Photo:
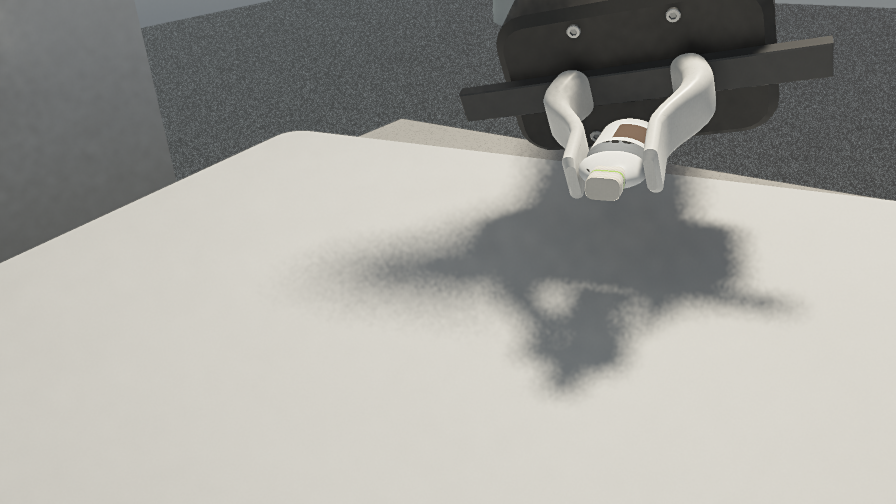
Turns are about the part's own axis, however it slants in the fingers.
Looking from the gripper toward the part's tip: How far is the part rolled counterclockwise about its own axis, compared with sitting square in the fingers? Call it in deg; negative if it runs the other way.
9

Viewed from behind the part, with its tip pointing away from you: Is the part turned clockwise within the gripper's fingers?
no

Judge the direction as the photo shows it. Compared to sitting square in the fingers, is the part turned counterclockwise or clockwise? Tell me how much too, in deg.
9° clockwise
